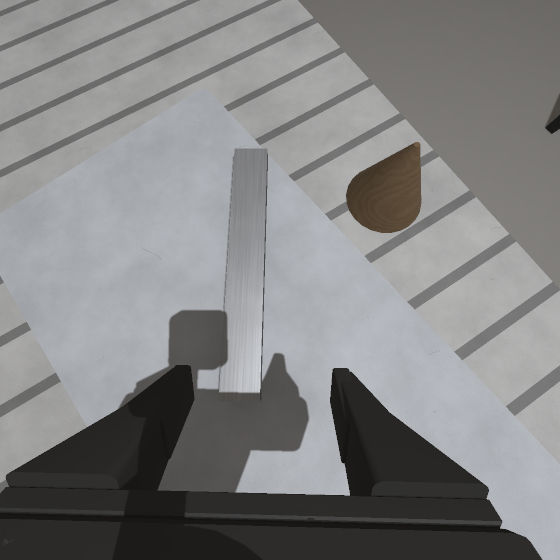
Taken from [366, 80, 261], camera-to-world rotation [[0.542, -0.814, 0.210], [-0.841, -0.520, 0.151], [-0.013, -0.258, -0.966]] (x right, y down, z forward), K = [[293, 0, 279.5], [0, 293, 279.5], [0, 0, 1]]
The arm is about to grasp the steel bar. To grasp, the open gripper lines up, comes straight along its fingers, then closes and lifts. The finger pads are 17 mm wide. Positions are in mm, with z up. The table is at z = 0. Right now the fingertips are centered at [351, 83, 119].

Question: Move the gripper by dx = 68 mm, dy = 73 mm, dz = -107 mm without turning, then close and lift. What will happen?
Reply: It's held firmly, and lifts cleanly.

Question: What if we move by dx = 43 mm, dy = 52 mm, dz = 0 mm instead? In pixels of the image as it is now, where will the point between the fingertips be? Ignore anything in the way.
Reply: [223, 251]

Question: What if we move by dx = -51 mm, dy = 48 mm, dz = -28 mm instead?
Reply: [138, 413]
